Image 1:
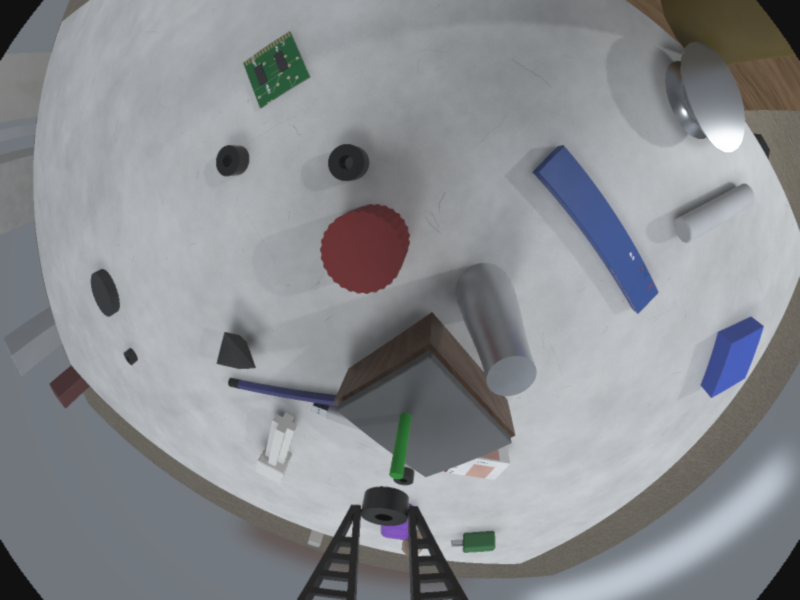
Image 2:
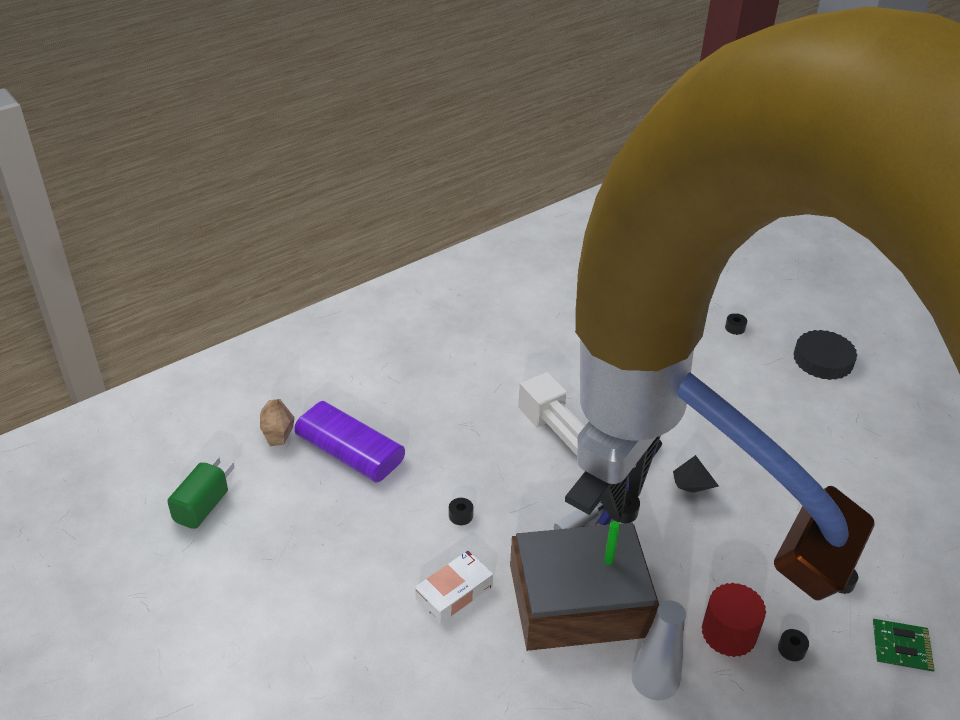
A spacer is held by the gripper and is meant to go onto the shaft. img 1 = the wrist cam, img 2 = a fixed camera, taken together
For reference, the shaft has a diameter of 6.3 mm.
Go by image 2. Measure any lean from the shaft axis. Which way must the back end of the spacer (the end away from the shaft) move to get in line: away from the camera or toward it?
Away from the camera

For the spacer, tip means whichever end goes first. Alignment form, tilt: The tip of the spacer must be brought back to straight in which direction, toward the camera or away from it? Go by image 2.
The tip must be brought back 3° toward the camera.

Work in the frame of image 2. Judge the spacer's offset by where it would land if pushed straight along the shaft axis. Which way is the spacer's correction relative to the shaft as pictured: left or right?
Left

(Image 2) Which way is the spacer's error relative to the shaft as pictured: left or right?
Right

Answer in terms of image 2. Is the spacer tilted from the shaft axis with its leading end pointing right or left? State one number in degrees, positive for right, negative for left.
0

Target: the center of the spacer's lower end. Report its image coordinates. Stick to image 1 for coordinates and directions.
[386, 496]

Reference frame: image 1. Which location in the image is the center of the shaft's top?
[395, 476]

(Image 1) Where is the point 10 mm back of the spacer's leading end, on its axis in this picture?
[383, 517]

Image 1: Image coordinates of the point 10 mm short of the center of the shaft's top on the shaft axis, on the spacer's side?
[392, 494]

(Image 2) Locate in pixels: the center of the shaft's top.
[614, 524]

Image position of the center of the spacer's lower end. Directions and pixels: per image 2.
[623, 511]

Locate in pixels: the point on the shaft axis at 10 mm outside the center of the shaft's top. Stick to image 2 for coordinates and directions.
[616, 514]

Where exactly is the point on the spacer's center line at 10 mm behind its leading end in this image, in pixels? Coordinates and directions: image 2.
[625, 502]

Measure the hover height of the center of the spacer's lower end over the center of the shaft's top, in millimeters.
13.0

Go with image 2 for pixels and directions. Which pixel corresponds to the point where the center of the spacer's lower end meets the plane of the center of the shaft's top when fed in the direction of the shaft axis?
[621, 525]

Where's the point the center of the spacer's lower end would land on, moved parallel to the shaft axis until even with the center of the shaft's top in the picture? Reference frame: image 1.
[391, 471]
